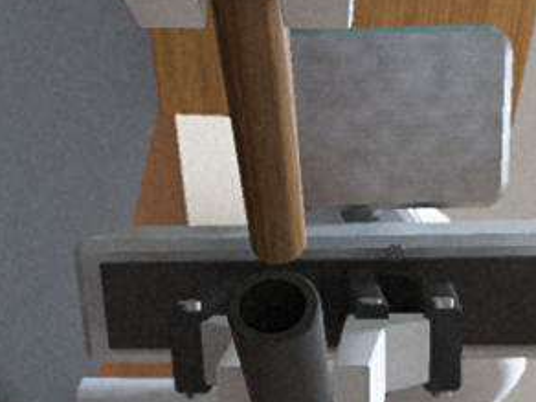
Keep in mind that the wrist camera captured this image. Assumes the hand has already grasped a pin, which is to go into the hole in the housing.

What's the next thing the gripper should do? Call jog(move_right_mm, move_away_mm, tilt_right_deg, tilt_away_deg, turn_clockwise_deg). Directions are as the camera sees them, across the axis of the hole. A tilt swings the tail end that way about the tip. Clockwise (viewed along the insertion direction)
jog(-2.2, -1.8, -2, 0, 0)
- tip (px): (278, 242)
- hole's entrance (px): (273, 305)
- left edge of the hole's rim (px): (239, 311)
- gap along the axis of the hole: 10.0 mm
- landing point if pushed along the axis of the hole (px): (287, 292)
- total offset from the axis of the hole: 2.9 mm
